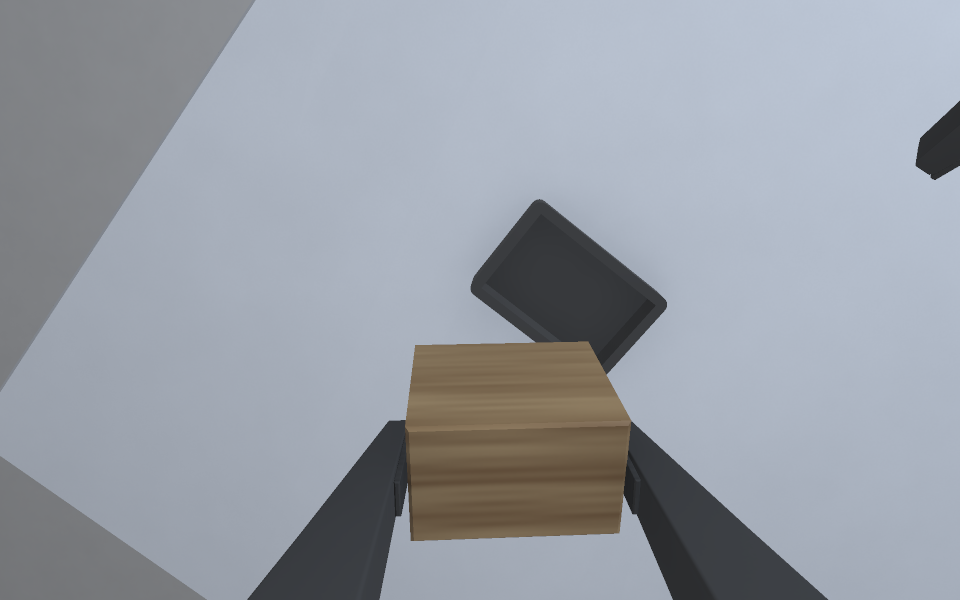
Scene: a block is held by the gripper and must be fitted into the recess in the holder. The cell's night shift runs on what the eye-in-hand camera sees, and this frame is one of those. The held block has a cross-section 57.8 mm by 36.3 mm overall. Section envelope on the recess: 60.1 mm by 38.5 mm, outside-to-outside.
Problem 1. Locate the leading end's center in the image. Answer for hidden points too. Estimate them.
[501, 390]
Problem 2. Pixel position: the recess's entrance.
[568, 296]
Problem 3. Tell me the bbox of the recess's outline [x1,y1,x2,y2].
[481, 213, 655, 374]
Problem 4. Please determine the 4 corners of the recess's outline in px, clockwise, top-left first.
[541, 213], [655, 305], [593, 374], [481, 288]
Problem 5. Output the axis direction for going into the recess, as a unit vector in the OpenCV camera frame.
[0.05, -0.25, 0.97]
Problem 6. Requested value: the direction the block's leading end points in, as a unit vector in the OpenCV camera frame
[-0.05, -0.35, 0.94]
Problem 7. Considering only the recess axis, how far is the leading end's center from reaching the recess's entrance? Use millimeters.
Unclear when looking along the axis: probably 33 to 58 mm. A look from the side would help.
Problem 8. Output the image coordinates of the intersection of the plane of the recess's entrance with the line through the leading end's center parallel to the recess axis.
[503, 347]
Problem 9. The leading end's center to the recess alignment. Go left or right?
right
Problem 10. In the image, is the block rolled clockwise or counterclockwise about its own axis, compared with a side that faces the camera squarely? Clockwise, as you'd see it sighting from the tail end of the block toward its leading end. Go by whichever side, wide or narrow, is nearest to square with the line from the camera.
clockwise
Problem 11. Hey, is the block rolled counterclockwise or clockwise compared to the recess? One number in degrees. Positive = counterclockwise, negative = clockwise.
37.7
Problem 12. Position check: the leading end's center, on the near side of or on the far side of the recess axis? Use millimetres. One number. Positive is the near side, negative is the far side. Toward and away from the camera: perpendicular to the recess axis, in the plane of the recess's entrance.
-18
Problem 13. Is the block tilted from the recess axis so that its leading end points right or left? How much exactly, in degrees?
5.2 degrees left
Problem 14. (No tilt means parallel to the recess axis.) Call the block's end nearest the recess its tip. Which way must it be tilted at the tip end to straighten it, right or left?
right
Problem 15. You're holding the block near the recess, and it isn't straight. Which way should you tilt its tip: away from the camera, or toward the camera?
away
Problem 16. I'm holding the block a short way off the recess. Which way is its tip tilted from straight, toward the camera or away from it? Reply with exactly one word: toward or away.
toward
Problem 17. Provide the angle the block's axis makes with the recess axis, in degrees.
8.5
